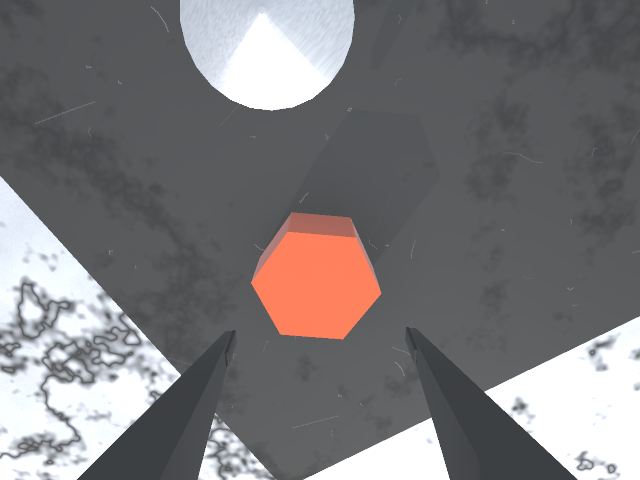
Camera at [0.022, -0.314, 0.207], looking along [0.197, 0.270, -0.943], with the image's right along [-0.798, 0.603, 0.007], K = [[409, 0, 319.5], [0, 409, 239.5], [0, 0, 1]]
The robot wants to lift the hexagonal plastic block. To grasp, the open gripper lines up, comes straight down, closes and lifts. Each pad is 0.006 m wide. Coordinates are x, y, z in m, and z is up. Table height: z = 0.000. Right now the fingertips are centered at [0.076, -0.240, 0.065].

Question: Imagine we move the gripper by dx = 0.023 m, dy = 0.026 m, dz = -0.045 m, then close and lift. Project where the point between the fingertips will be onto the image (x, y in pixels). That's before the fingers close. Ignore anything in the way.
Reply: [314, 343]

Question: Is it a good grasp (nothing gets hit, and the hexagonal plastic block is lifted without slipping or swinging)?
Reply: No.

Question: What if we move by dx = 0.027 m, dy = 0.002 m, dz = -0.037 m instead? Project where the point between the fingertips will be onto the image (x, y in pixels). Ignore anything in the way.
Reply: [279, 325]

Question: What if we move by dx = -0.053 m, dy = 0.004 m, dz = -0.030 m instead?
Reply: [420, 242]

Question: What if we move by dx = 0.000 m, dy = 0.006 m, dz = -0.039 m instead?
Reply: [328, 300]

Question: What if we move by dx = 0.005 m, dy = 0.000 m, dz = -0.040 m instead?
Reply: [312, 294]
